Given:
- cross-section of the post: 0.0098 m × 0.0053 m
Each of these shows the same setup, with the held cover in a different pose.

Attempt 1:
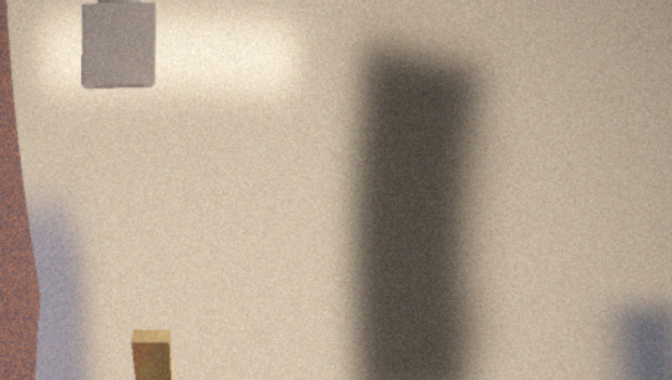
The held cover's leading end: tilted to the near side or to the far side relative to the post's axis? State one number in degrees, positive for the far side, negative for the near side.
-15.2
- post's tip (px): (151, 336)

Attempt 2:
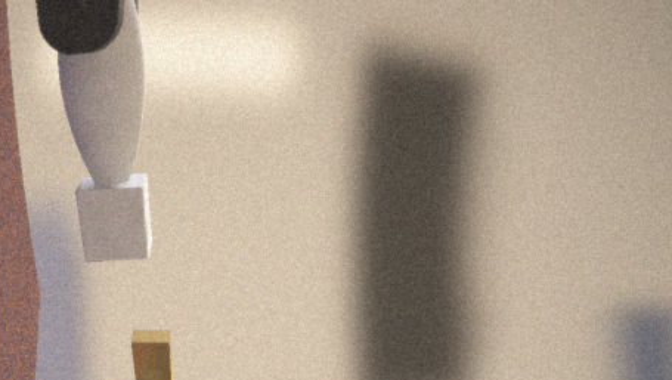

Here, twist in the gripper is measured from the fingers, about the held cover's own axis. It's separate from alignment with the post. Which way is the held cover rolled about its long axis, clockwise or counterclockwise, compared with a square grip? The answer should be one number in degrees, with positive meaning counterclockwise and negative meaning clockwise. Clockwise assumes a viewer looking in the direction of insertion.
6.4

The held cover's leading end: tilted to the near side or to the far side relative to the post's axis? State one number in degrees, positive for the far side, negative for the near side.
-3.7
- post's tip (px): (151, 336)

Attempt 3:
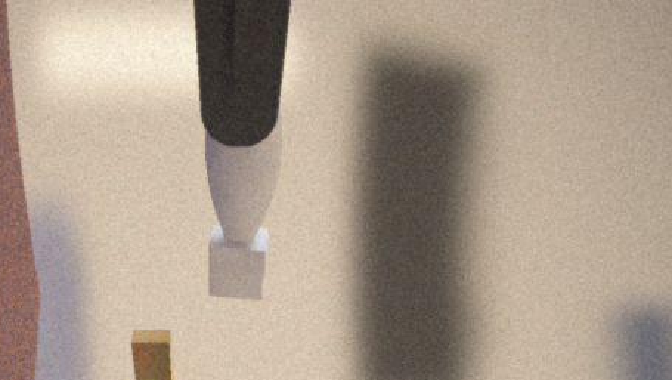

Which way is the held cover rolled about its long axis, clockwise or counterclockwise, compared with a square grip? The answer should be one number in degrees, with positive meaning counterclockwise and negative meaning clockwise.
-6.7

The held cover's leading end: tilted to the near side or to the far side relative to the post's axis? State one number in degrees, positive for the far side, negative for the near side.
8.3
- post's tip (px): (151, 336)

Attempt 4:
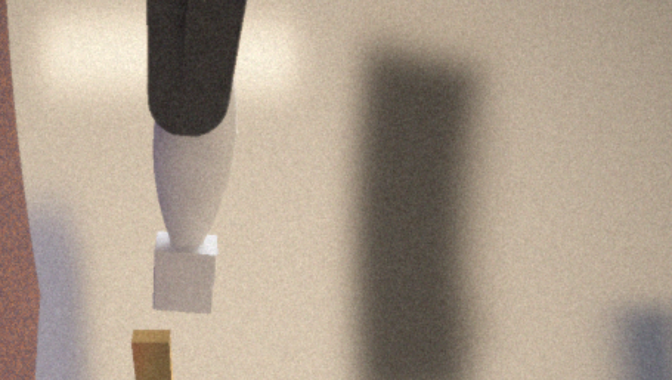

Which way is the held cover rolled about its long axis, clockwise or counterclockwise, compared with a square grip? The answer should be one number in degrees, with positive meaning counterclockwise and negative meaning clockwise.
0.0

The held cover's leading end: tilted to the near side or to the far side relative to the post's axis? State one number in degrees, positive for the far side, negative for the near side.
0.8
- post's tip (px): (151, 336)

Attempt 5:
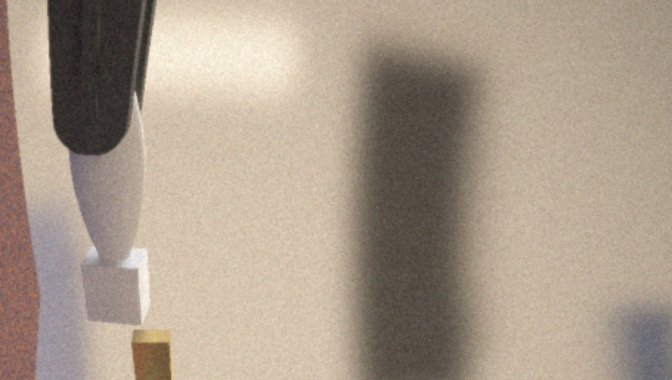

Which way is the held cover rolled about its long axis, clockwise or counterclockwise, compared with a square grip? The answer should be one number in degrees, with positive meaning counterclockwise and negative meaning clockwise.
-3.5

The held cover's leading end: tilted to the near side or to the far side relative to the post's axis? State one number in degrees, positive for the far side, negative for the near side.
-0.1
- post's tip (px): (151, 336)

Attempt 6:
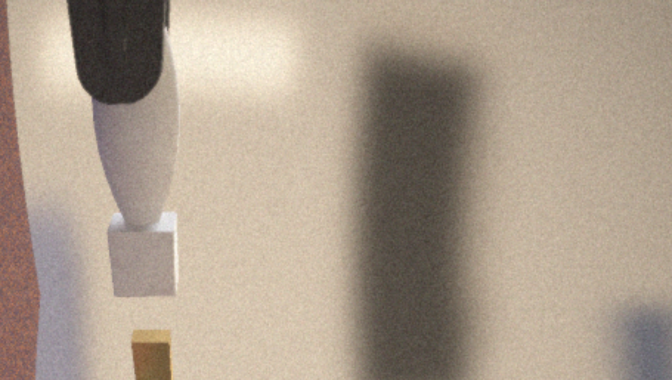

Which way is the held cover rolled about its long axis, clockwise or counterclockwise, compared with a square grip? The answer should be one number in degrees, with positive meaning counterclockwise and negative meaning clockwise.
0.0

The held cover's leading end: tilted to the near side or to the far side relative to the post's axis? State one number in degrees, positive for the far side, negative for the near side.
0.0
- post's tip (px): (151, 336)

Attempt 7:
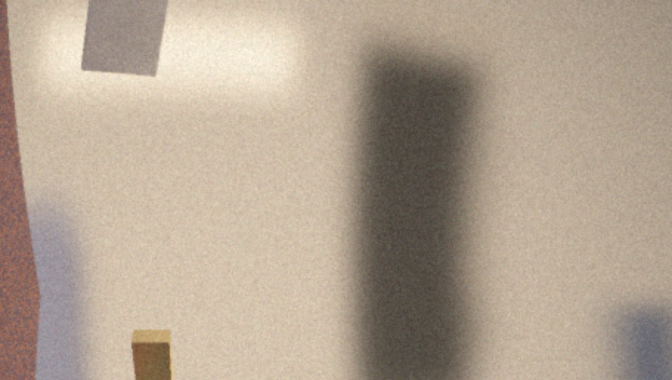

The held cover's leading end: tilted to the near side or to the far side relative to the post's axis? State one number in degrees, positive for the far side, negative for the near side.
-2.5
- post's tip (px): (151, 336)
